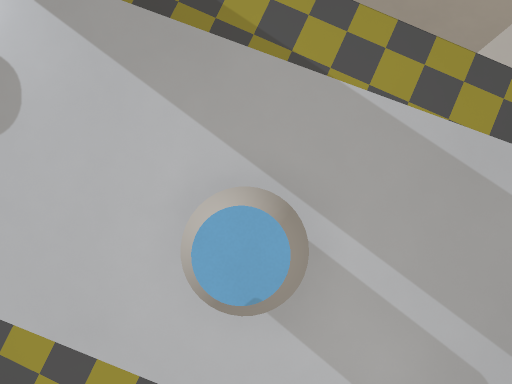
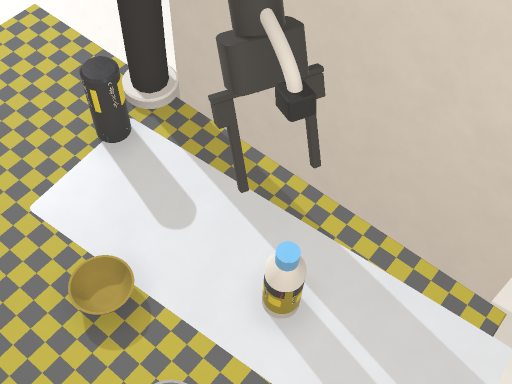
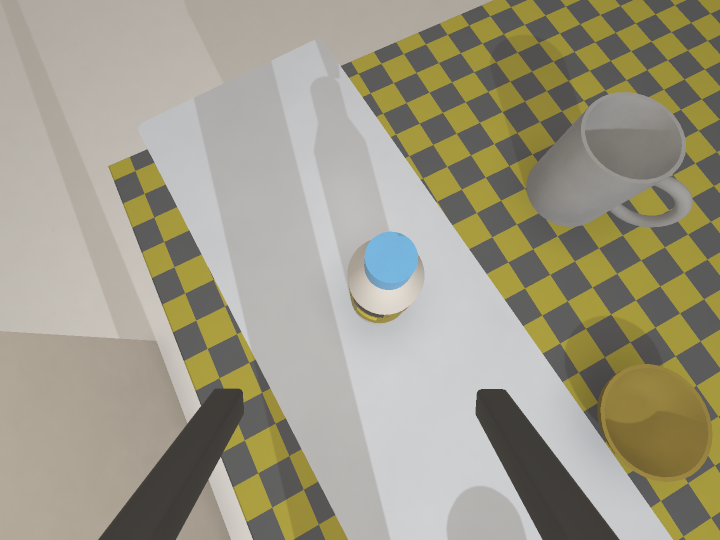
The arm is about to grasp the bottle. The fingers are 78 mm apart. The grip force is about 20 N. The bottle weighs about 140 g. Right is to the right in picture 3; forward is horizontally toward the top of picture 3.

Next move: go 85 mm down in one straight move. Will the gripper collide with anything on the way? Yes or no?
No
